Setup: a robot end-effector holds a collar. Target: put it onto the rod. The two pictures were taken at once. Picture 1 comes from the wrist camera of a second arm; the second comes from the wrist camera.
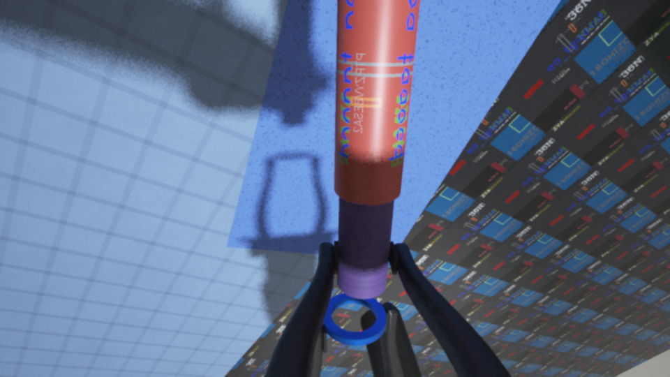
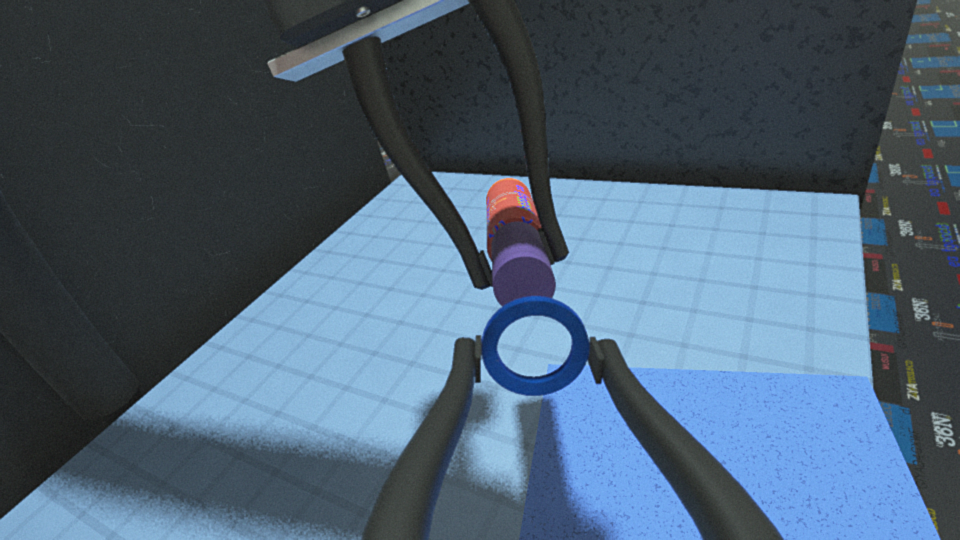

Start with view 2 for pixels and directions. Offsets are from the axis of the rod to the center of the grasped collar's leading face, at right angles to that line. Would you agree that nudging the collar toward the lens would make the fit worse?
No

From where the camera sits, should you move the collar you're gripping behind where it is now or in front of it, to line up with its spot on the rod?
In front
